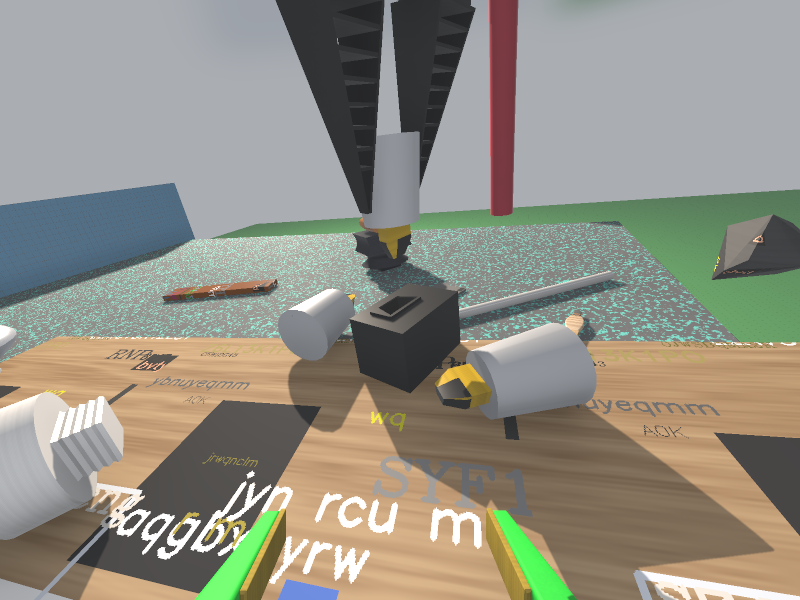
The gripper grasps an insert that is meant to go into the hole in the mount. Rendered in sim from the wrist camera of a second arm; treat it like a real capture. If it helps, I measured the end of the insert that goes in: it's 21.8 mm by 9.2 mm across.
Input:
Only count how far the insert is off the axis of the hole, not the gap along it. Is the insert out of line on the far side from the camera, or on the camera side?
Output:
On the far side from the camera, 10.6 mm.
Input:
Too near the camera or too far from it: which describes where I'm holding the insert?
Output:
Too far from it.
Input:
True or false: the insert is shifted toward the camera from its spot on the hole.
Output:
False
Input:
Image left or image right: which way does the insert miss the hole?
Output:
Image right
